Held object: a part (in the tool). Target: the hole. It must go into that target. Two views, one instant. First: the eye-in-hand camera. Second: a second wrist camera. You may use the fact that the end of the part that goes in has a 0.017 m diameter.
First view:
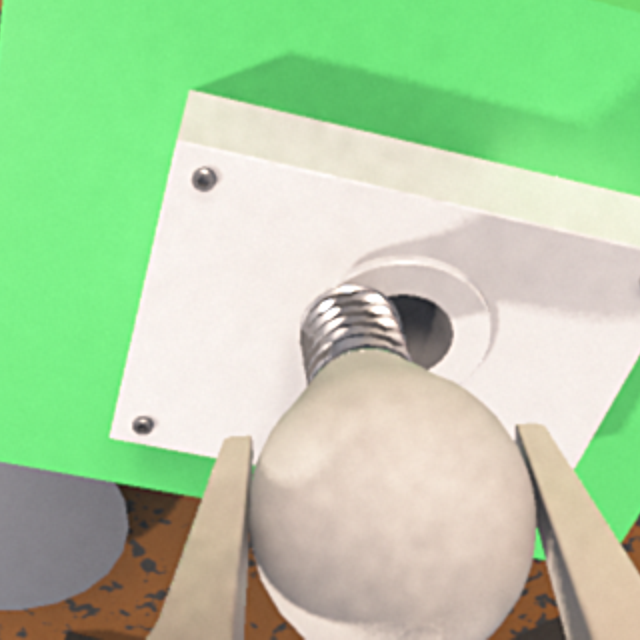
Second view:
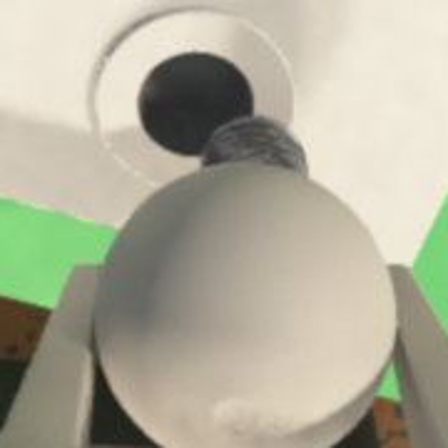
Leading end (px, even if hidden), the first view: (348, 323)
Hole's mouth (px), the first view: (400, 337)
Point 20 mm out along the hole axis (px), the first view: (413, 421)
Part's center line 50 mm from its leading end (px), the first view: (407, 588)
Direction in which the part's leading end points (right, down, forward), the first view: [-0.10, -0.47, 0.88]
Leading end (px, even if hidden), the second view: (254, 161)
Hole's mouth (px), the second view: (195, 105)
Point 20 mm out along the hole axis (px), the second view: (197, 167)
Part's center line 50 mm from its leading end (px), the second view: (239, 374)
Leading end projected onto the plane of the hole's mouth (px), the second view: (252, 147)
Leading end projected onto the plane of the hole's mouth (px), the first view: (346, 305)

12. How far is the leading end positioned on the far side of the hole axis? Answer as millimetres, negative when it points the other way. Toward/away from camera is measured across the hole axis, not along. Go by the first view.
-8.0

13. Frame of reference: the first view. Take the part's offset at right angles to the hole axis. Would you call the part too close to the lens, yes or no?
Yes

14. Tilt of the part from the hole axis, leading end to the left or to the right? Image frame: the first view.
Left

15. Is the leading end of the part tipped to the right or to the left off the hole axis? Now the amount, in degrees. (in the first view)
Left, 5°
